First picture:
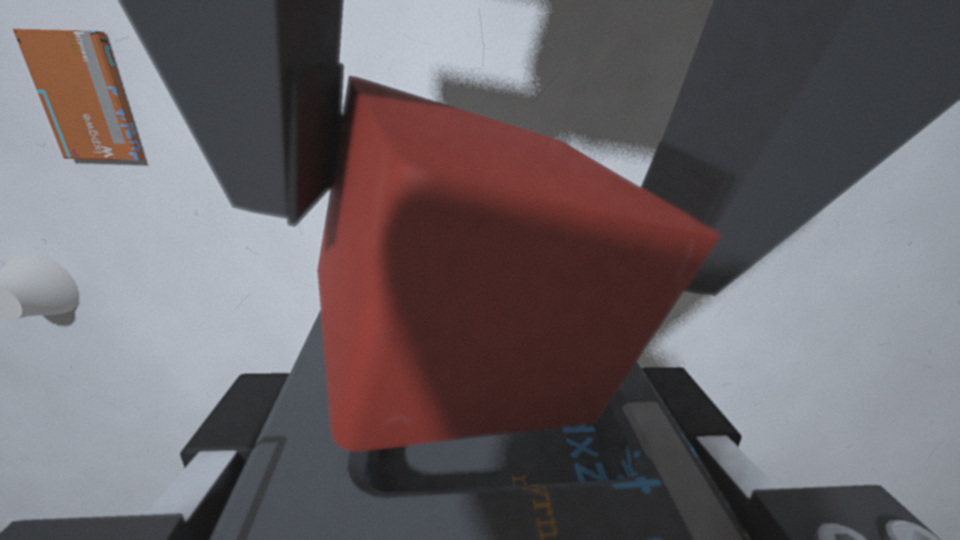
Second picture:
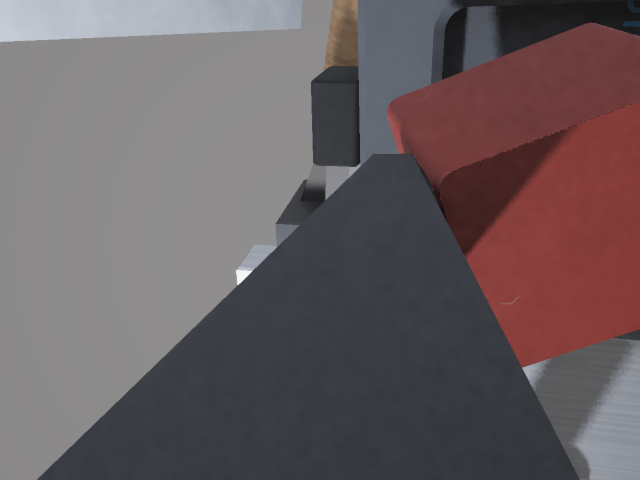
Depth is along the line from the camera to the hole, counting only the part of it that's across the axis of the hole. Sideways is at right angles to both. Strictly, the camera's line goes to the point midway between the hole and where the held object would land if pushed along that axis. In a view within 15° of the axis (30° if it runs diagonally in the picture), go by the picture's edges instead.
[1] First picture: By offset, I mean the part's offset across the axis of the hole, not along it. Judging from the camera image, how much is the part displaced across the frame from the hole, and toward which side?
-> 7.3 mm toward the left
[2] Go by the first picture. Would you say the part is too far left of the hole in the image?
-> Yes
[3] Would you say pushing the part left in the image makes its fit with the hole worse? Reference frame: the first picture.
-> Yes
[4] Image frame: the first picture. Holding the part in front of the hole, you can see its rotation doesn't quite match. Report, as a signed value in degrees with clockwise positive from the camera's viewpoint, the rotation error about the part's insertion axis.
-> -16.9 degrees
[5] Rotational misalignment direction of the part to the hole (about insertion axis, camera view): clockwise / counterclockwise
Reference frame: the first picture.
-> counterclockwise
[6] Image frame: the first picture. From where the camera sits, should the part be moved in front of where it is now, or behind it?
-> behind
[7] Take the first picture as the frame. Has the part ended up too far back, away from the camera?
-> No
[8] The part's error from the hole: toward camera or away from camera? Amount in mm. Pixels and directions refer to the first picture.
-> Toward camera, 4.5 mm.
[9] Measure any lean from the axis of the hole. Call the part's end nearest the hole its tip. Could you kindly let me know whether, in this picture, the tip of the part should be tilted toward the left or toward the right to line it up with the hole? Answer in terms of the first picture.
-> The tip should be tilted toward the right.
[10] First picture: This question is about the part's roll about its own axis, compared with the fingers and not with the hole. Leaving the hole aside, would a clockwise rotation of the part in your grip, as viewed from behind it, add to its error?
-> No
